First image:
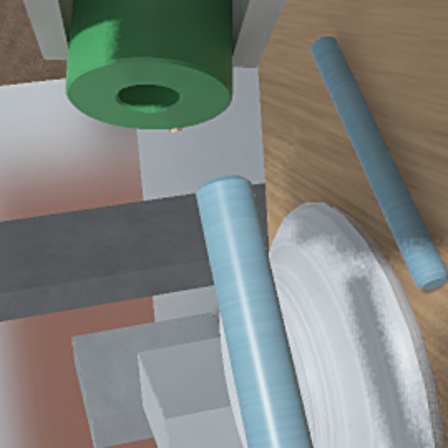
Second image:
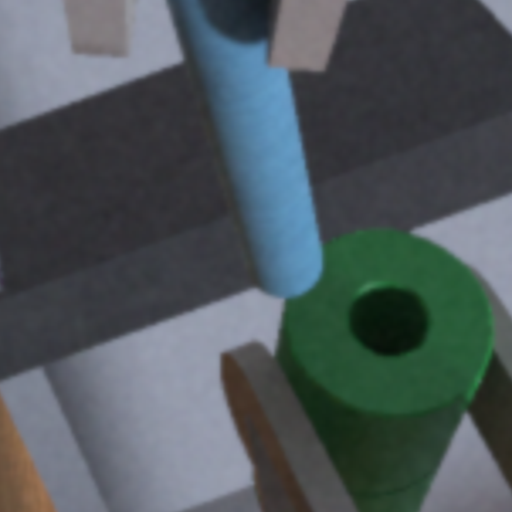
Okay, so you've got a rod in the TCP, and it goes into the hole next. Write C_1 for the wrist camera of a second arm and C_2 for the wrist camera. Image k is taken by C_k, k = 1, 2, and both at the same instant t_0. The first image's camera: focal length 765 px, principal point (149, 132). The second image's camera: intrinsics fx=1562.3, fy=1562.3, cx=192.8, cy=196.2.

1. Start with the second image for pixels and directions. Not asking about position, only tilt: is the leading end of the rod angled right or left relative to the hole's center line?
Right
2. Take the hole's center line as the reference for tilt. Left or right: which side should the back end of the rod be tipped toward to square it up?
Right
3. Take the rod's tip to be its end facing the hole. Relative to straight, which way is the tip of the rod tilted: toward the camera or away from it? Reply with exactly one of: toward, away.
away
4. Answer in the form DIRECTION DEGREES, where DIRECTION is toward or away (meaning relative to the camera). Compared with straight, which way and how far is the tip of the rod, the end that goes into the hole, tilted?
away 8
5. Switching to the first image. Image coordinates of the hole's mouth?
(148, 99)
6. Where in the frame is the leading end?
(222, 182)
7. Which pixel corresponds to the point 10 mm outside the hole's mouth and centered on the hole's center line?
(145, 166)
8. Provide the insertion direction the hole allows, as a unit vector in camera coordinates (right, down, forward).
[0.04, -0.93, 0.38]
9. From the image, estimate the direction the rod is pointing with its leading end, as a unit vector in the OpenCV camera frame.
[-0.17, -0.91, 0.37]
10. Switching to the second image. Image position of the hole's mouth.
(388, 318)
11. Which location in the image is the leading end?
(285, 266)
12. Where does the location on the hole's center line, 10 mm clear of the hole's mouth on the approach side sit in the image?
(402, 275)
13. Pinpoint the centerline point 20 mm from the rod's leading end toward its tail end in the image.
(264, 180)
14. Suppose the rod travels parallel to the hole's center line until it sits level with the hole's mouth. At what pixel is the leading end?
(277, 309)
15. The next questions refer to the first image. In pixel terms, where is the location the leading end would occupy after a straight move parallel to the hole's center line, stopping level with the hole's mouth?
(222, 118)
